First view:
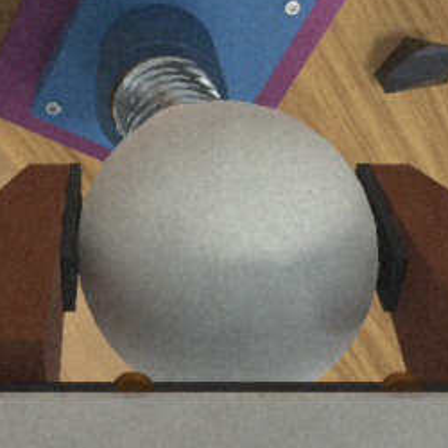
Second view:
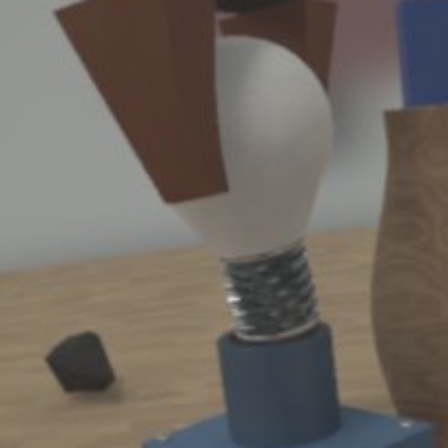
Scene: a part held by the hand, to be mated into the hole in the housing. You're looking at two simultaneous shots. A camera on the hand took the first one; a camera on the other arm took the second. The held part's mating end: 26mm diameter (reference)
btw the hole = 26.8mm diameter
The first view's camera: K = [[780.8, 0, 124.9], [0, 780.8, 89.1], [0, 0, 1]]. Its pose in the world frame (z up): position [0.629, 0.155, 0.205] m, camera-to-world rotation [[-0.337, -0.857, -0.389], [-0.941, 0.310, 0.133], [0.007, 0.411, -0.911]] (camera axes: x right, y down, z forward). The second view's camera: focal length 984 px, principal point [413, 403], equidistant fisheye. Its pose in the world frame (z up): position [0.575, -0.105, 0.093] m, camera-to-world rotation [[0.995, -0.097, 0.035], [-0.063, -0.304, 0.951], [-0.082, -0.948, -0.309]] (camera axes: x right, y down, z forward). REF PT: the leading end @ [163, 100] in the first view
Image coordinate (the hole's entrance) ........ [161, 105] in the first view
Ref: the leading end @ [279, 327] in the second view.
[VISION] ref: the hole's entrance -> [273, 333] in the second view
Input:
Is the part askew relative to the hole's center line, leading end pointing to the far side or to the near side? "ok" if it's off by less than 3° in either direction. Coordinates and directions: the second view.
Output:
far side
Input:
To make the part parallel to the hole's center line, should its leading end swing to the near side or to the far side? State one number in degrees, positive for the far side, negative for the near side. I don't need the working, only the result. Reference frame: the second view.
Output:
-6.2
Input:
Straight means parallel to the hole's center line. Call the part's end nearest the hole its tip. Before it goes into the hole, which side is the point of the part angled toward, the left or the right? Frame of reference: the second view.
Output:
It's angled toward the right.
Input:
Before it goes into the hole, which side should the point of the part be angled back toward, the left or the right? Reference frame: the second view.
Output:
It should be angled back toward the left.
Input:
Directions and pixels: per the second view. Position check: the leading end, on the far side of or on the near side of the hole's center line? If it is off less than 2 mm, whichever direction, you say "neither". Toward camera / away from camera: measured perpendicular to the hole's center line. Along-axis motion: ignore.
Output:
neither
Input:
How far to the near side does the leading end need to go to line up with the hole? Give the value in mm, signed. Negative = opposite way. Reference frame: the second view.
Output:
-1.1
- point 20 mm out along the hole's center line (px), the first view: [166, 142]
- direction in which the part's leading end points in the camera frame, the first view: [-0.15, -0.45, 0.88]
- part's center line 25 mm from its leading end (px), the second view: [260, 245]
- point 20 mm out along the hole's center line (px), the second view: [265, 266]
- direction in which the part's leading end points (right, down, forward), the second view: [0.17, 0.89, 0.42]
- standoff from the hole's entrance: 1.9 mm
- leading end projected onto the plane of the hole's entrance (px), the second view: [279, 333]
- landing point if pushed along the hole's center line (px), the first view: [162, 97]
